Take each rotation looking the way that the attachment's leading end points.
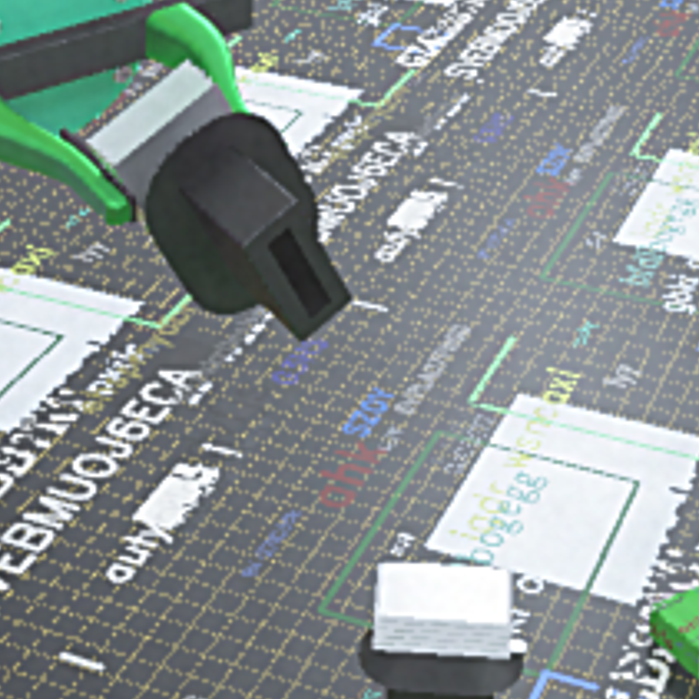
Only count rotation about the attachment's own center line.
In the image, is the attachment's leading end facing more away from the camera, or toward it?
toward

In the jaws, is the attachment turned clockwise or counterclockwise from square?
clockwise
